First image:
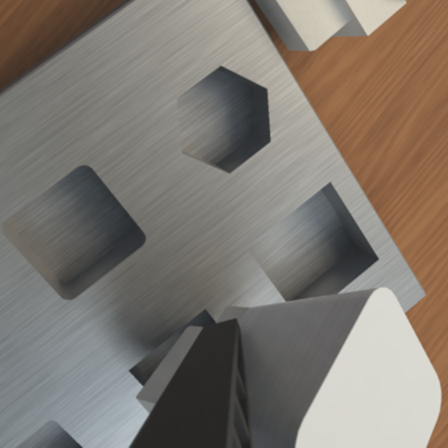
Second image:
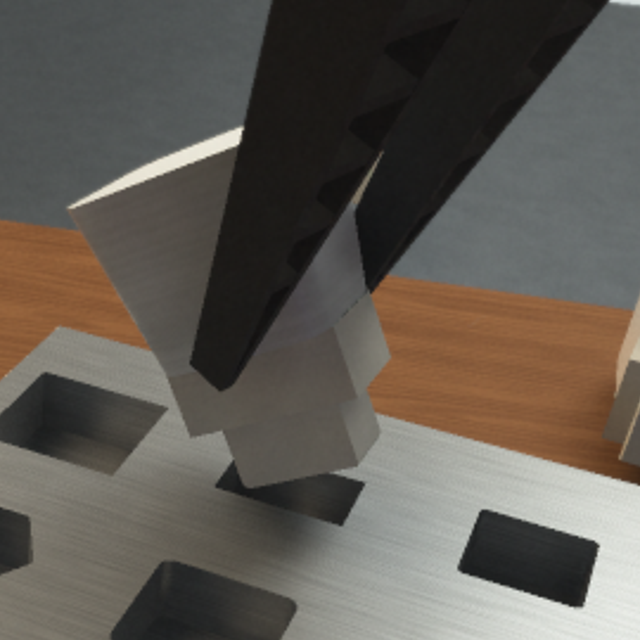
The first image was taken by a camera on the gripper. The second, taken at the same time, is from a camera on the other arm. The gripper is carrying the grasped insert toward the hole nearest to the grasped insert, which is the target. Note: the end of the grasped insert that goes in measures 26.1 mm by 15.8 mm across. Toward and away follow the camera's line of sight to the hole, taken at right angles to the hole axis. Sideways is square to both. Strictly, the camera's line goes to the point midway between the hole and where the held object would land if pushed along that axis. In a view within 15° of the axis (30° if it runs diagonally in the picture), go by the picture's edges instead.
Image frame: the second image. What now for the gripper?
Swing the grasped insert's back end 29° right and 12° toward the camera, pivoting on its tip. Move the grasped insert 3.9 mm left and 2.6 mm away from the camera. Then push it straight in.
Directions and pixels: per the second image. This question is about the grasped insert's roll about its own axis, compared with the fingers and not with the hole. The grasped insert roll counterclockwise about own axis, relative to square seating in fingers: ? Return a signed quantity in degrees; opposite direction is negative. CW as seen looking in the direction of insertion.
16
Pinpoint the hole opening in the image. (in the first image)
(184,359)
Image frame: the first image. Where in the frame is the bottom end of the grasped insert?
(176,378)
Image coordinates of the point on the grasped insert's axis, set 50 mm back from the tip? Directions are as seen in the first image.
(314,406)
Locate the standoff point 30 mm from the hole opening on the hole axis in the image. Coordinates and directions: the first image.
(212,412)
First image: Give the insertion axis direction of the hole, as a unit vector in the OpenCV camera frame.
[-0.32, -0.23, 0.92]
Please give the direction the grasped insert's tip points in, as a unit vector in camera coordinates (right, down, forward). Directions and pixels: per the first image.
[-0.72, 0.05, 0.69]
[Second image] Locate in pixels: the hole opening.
(290,485)
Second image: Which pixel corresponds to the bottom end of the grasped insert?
(313,463)
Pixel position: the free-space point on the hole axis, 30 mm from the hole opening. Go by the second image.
(313,362)
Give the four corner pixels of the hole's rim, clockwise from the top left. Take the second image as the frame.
(242,446), (366,482), (342,526), (213,487)
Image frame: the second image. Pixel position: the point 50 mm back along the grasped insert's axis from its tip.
(231,236)
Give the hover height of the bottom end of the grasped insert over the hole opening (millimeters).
8.2 mm
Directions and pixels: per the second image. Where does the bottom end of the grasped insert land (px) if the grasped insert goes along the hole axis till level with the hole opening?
(307,494)
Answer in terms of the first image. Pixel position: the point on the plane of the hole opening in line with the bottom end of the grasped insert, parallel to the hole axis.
(170,365)
